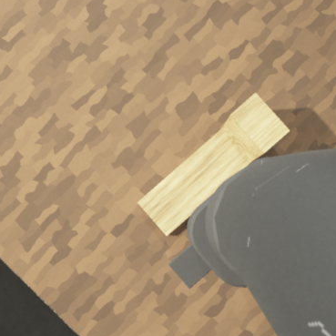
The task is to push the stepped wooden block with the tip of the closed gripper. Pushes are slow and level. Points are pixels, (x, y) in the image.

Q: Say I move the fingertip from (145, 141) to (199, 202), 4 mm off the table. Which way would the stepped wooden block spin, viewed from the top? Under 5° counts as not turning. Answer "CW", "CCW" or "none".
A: CCW
